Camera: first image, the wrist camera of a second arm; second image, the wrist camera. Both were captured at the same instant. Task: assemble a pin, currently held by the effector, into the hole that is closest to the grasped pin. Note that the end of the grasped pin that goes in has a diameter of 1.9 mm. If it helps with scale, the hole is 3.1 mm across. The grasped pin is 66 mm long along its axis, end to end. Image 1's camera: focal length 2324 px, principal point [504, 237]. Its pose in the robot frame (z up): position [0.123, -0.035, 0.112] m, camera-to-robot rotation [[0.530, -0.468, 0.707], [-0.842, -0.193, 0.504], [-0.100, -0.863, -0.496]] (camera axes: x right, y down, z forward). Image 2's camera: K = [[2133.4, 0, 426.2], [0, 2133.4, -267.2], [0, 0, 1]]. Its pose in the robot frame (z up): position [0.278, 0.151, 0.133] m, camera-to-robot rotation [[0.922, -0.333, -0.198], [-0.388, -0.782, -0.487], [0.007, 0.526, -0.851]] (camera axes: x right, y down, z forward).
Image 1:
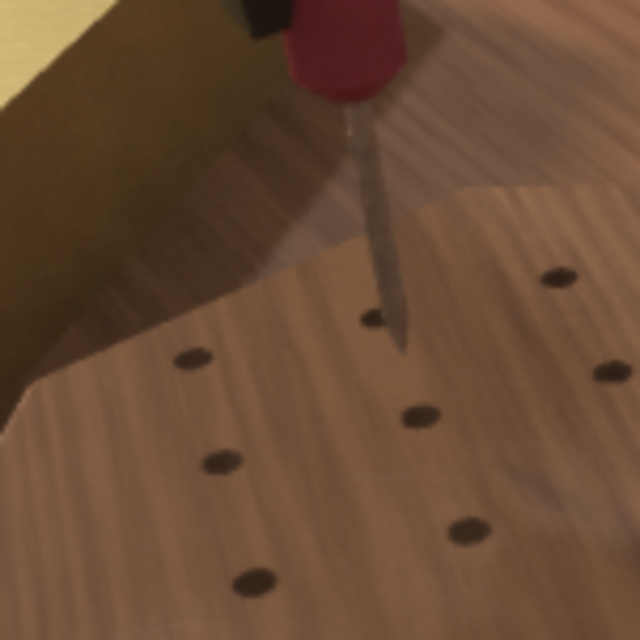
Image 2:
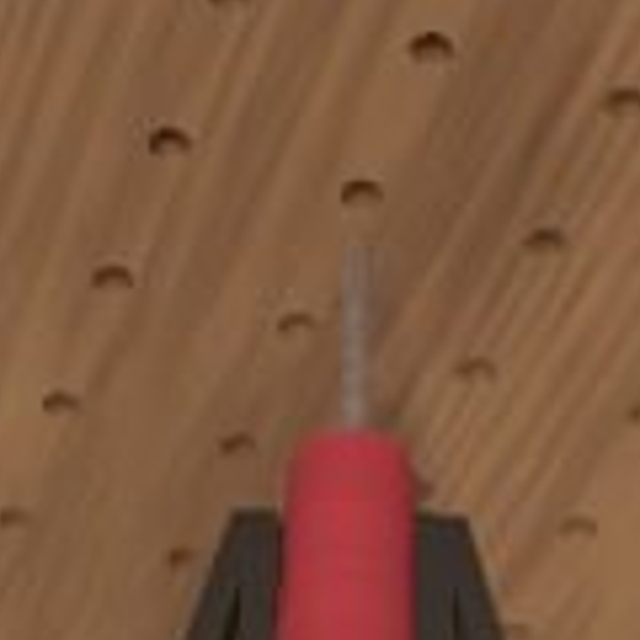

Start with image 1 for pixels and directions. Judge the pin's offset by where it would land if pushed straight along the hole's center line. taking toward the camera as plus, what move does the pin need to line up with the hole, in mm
+1 mm
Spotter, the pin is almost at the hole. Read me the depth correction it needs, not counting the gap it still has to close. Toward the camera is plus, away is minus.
+1 mm
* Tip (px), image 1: [403, 354]
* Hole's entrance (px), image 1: [420, 416]
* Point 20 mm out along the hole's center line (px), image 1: [385, 171]
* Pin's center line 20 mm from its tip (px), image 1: [355, 98]
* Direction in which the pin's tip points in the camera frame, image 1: [0.14, 0.88, 0.45]
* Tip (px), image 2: [360, 228]
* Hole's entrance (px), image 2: [361, 195]
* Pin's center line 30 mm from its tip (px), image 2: [347, 579]
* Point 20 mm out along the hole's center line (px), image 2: [355, 415]
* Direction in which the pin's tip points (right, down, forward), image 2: [0.00, -0.47, 0.88]
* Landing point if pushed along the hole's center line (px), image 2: [361, 181]
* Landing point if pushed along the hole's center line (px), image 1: [410, 408]
